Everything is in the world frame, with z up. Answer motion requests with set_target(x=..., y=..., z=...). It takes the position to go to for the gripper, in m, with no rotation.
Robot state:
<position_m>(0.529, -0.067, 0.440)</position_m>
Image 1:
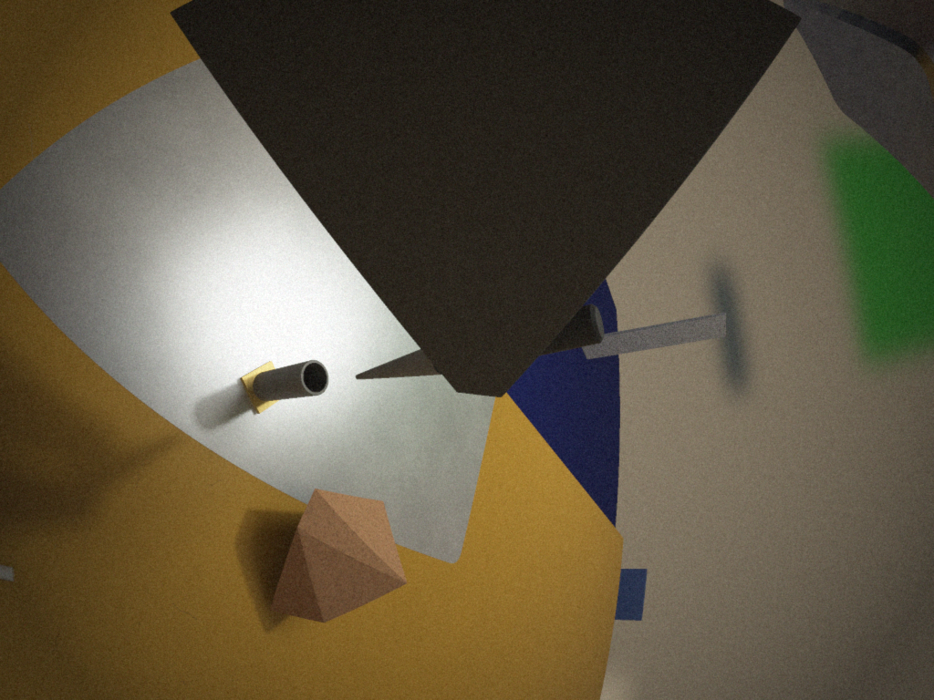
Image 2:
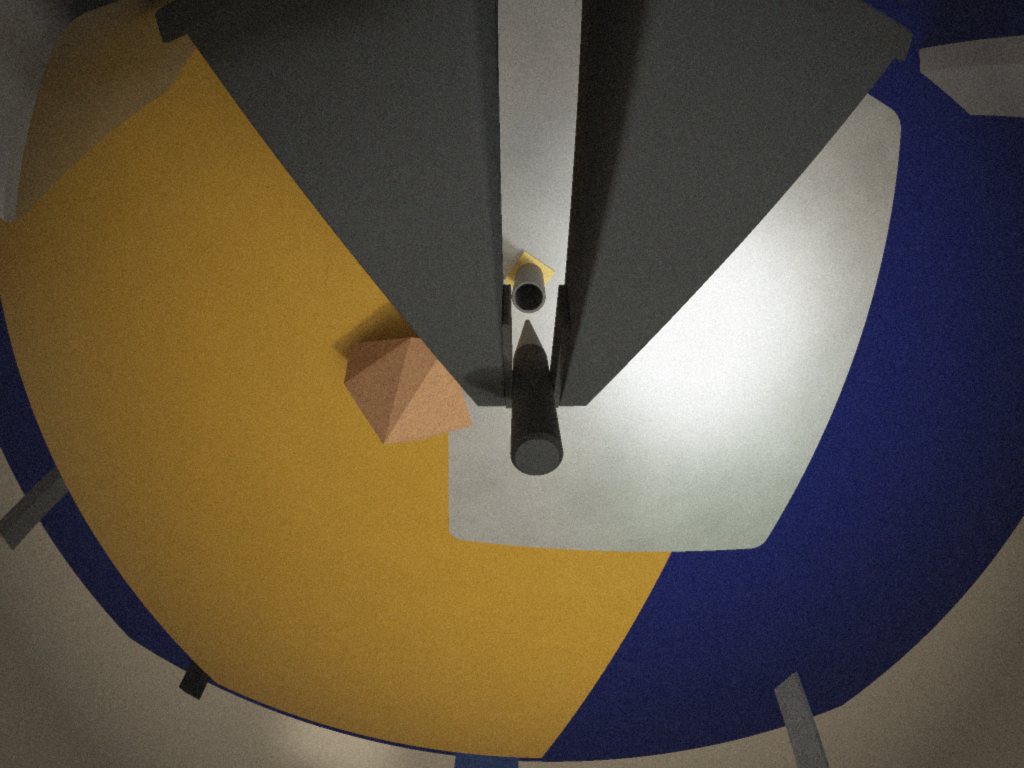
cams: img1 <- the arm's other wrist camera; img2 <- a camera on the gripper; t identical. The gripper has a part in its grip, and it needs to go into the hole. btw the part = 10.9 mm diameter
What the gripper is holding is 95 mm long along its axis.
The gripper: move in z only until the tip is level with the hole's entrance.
set_target(x=0.529, y=-0.067, z=0.416)
